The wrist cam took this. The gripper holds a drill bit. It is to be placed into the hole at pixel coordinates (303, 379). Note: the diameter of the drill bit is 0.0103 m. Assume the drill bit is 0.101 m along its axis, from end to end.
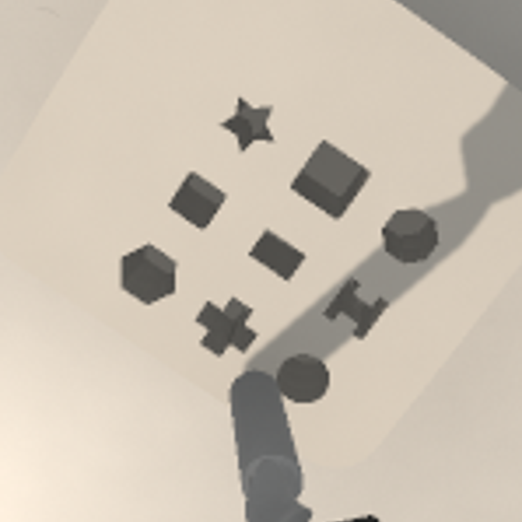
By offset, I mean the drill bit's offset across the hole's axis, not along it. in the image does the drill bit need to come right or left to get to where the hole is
right
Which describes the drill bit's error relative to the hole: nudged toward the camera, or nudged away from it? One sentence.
It's nudged away from the camera.
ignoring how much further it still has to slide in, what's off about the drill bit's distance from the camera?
it's too far
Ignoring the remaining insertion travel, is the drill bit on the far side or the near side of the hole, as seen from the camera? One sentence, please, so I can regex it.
It is on the far side.
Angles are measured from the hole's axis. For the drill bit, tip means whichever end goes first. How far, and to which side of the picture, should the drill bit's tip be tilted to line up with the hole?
9° to the right
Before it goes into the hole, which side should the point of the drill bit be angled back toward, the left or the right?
It should be angled back toward the right.
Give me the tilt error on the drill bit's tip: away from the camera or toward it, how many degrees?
Away from the camera, 3°
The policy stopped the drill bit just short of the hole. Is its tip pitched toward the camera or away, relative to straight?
Its tip is pitched away from the camera.
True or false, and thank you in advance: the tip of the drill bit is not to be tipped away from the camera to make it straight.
True
